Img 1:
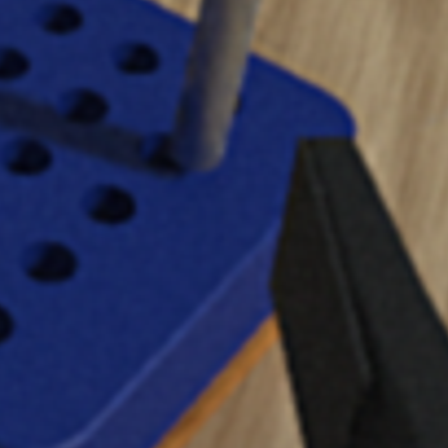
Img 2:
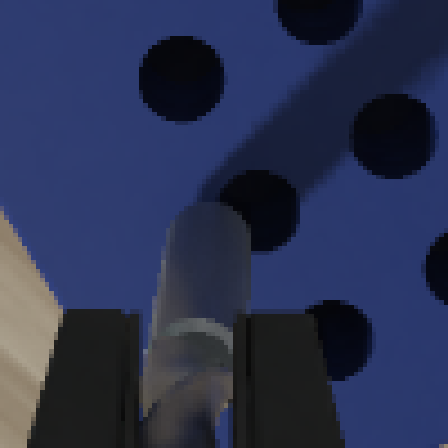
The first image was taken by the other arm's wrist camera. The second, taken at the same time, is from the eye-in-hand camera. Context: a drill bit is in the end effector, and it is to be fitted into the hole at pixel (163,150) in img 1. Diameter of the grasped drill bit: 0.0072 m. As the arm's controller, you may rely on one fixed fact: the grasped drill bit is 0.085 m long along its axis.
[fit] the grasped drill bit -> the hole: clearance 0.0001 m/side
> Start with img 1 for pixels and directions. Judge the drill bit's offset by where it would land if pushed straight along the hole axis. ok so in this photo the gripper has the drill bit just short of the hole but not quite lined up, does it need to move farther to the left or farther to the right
farther to the left
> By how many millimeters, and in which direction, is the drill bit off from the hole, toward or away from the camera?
2.3 mm toward the camera
